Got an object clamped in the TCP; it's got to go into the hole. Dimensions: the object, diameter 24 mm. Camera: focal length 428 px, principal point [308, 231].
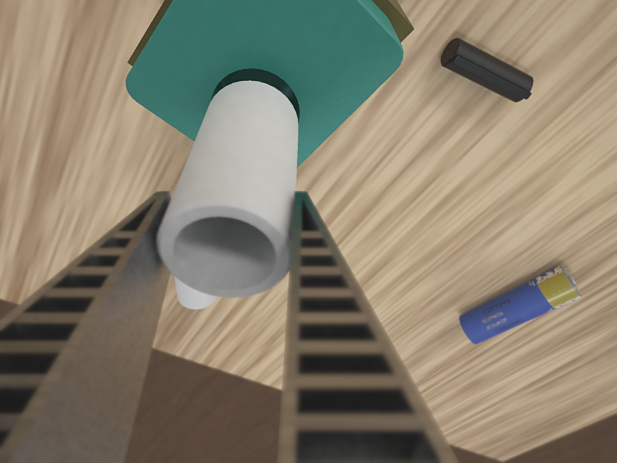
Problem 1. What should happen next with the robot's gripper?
It's lined up and straight, so slide it straight in.
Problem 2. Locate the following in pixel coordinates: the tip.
[252, 125]
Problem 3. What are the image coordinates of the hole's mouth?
[255, 113]
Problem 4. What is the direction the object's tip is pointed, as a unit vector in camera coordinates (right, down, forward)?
[0.00, -0.66, 0.75]
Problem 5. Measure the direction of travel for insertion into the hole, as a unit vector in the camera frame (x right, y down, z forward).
[0.00, -0.66, 0.75]
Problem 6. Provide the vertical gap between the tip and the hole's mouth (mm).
7 mm
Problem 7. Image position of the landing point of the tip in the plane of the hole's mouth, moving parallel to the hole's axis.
[255, 113]
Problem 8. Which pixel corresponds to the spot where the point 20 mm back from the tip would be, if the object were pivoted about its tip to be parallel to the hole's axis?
[244, 166]
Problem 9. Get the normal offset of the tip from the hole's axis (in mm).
0 mm
